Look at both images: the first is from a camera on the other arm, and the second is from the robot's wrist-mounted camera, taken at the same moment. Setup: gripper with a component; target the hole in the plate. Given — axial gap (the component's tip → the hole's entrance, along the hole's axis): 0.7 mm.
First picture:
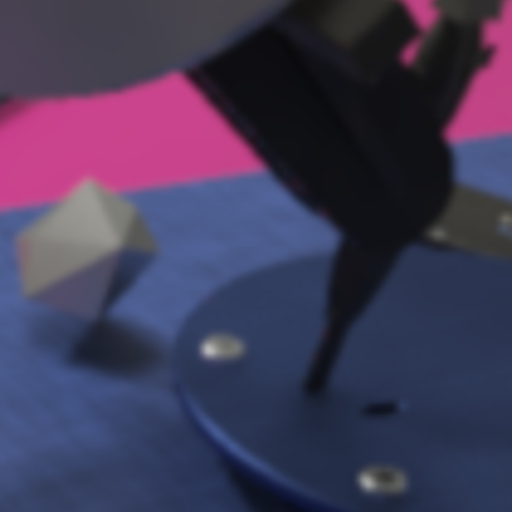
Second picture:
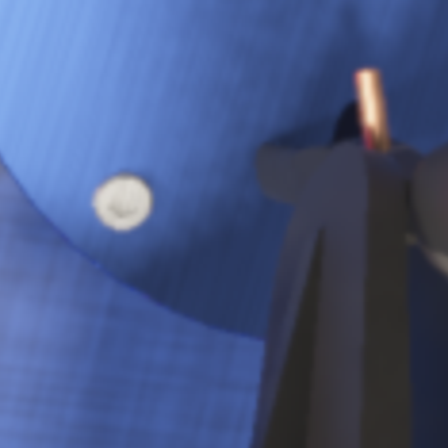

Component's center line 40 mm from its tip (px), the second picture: (434, 208)
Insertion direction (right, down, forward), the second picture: [-0.32, -0.13, 0.94]
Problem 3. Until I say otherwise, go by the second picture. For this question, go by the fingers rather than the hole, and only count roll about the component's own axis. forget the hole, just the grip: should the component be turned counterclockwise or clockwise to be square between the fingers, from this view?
clockwise
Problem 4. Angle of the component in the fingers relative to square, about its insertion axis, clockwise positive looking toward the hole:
-28°
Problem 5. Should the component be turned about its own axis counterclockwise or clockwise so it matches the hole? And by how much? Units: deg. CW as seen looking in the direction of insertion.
Clockwise, 23 degrees
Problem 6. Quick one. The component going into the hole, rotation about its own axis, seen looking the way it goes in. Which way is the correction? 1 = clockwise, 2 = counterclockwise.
1
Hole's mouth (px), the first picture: (381, 408)
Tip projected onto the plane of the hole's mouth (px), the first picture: (312, 391)
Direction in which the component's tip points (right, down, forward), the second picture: [-0.47, 0.05, 0.88]
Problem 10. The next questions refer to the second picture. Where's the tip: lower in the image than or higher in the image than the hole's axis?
Lower
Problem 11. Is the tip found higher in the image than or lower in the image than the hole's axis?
Lower
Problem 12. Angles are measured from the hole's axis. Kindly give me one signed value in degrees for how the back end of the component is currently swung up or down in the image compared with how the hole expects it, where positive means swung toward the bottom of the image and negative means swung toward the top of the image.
-9°
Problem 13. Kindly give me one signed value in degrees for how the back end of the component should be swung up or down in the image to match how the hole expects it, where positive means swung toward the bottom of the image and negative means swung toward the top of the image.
+9°
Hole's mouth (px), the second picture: (349, 130)
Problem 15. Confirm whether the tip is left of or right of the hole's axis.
Left
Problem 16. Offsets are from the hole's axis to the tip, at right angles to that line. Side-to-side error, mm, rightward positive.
-10 mm
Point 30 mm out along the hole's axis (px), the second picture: (432, 204)
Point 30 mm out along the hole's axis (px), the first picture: (409, 219)
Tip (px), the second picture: (266, 170)
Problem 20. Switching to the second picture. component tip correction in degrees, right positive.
10
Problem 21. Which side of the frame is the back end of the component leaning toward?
Right
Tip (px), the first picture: (313, 387)
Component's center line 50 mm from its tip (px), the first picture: (438, 79)
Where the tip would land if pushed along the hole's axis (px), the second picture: (265, 168)
